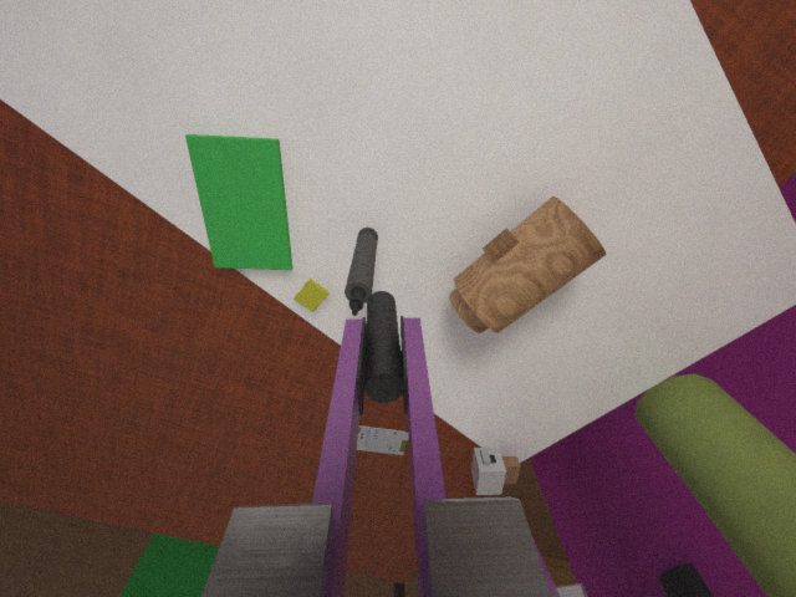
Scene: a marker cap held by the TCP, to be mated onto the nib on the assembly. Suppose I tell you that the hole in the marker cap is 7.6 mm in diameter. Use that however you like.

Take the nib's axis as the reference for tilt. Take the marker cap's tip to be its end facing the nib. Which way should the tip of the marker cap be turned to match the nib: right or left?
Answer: Right
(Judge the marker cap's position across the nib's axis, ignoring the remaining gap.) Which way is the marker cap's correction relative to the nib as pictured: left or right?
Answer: Left
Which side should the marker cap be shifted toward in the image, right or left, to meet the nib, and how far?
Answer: Left, 10 mm
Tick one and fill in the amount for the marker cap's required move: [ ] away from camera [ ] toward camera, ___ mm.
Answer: Away from camera, 8 mm
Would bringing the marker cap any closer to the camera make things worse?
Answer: Yes
